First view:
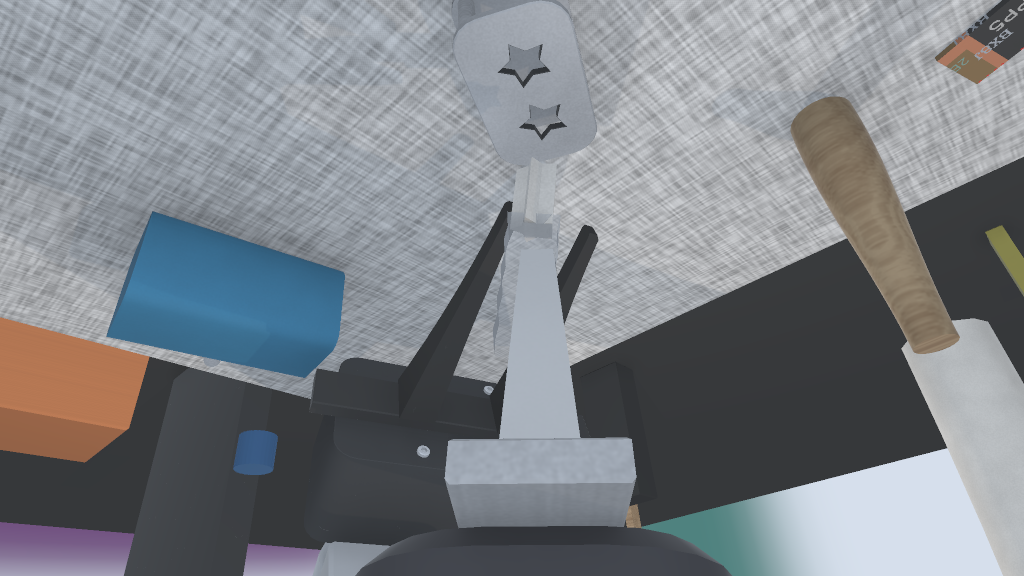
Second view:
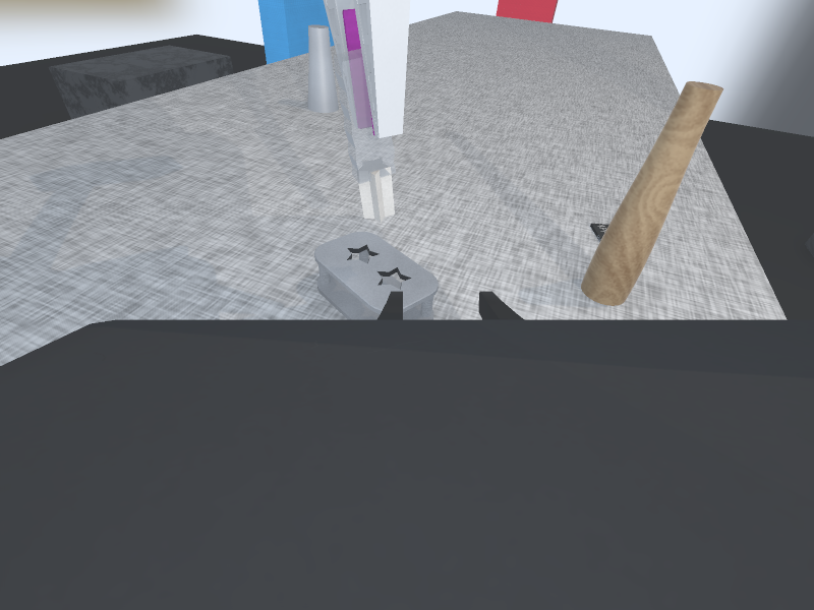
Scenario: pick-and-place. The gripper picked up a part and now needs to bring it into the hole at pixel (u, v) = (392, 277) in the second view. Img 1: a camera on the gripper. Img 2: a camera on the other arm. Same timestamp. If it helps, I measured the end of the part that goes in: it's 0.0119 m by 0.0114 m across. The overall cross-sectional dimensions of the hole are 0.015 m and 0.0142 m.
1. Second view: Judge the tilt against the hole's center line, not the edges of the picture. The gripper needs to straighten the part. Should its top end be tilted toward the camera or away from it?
away

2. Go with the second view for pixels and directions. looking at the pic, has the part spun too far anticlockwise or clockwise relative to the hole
clockwise

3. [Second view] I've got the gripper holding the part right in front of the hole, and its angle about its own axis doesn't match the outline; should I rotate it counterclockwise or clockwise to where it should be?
Rotate it 14.7° counterclockwise.

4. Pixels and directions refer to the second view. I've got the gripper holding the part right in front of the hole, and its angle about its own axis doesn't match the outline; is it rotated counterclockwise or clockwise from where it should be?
It's rotated 14.7° clockwise from where it should be.

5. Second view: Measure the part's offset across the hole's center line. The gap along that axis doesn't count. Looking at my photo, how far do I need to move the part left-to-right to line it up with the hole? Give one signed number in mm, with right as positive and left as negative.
+7 mm

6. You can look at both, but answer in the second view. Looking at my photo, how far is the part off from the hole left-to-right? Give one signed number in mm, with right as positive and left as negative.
-7 mm

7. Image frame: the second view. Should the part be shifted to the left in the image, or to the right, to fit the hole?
It should be shifted to the right.

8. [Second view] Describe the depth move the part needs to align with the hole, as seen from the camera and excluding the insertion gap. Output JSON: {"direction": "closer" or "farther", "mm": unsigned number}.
{"direction": "closer", "mm": 4}

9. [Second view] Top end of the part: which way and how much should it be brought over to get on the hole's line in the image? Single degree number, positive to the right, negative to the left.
6.8°

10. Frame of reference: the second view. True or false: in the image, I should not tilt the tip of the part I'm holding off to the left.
False

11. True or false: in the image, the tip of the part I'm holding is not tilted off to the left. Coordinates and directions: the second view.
True
